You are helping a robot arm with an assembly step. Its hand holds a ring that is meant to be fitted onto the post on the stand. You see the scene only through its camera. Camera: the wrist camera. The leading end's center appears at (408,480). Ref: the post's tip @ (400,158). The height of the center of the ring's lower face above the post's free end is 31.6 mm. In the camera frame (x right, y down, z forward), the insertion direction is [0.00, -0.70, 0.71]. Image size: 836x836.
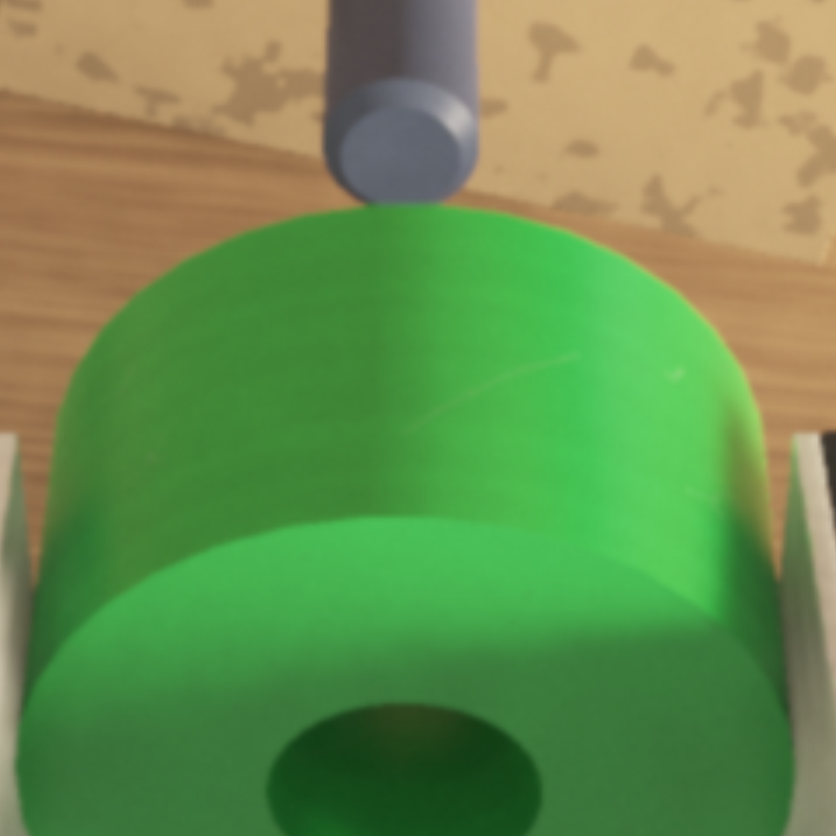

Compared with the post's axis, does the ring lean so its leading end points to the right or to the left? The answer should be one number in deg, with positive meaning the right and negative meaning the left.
0.2
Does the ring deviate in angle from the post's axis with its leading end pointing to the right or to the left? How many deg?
0.2° right
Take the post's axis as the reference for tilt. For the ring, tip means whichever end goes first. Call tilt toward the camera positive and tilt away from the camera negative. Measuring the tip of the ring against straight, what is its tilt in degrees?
+3.4°
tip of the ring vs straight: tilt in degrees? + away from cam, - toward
-3.4°
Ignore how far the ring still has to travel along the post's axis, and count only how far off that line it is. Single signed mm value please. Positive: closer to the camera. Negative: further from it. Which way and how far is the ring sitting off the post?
1.6
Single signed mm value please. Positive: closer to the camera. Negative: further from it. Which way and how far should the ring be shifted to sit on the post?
-1.6
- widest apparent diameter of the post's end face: 120 px
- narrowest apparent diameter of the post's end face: 100 px
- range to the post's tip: 18.8 cm
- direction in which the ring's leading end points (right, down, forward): [0.01, -0.74, 0.67]
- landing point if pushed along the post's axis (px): (410,135)
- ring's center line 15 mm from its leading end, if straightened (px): (407,679)
